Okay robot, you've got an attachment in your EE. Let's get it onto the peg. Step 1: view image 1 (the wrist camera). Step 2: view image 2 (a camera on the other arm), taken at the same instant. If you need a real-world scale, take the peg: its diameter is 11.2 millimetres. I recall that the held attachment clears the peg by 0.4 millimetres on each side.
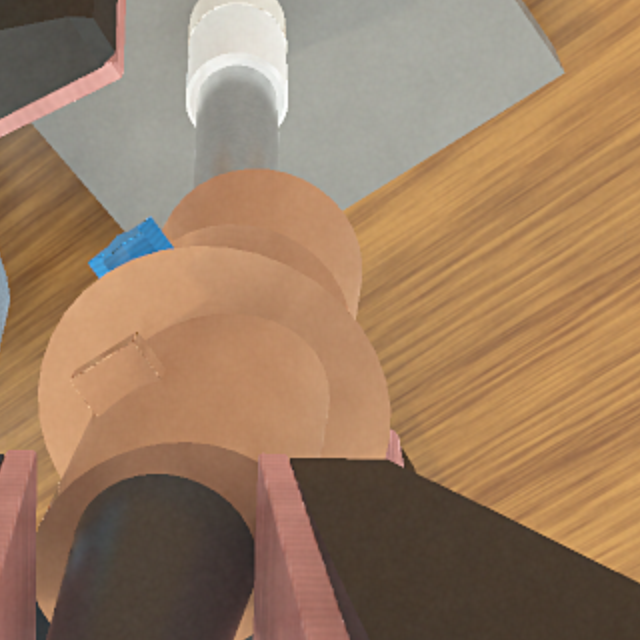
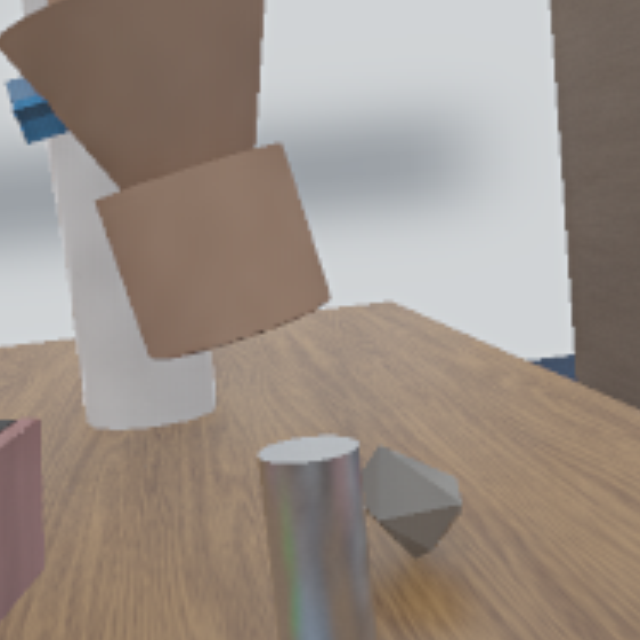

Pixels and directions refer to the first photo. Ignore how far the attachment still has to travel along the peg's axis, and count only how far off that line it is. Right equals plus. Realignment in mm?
-3 mm
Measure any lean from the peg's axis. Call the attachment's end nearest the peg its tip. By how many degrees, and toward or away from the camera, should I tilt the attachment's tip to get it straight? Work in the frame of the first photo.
10 degrees, toward the camera.
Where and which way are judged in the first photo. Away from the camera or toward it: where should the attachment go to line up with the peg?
Away from it
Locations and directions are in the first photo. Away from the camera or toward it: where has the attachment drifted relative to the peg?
Toward it
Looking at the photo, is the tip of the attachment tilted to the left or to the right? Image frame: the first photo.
To the right.
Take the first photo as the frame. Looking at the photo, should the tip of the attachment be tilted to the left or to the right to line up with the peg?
To the left.
